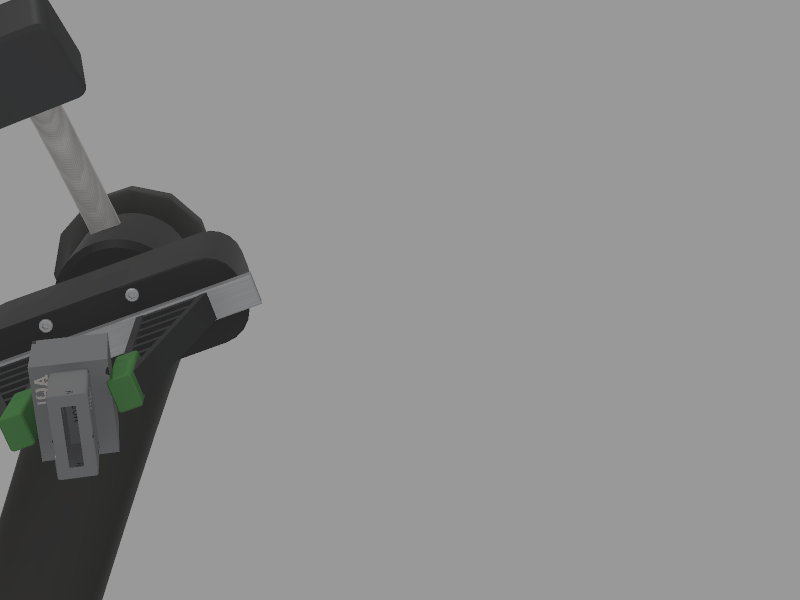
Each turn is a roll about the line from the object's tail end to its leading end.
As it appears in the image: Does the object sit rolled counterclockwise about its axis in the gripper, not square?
no
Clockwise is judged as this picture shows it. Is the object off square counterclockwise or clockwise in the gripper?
clockwise
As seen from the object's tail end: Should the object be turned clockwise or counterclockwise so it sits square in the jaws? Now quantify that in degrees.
clockwise, 16.4°
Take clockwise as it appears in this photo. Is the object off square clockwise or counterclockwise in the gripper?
clockwise
